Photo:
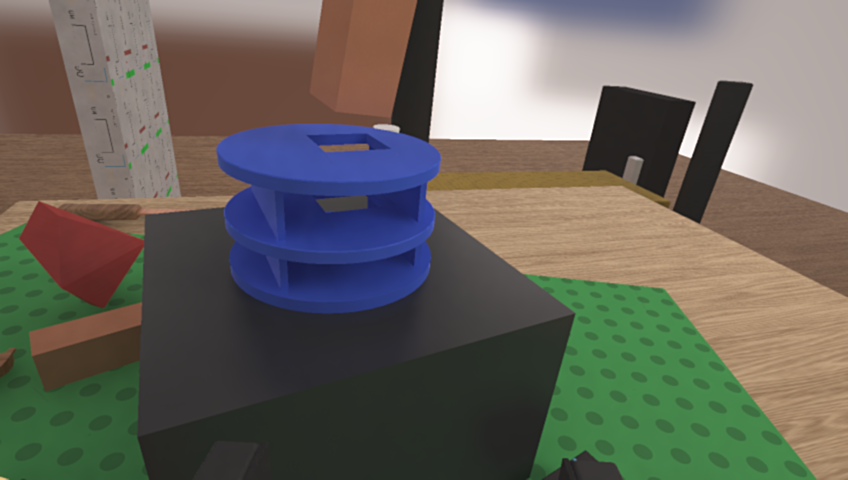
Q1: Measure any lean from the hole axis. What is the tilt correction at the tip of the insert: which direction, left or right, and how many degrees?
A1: Right, 10°
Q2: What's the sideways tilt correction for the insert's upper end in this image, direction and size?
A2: Left, 10°
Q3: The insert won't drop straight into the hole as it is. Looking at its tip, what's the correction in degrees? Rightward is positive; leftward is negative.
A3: +10°
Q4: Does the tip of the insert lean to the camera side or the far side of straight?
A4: It leans to the far side, by 3°.
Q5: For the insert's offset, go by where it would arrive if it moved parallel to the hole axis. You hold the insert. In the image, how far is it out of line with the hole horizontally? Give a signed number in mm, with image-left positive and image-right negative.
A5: -0.8 mm
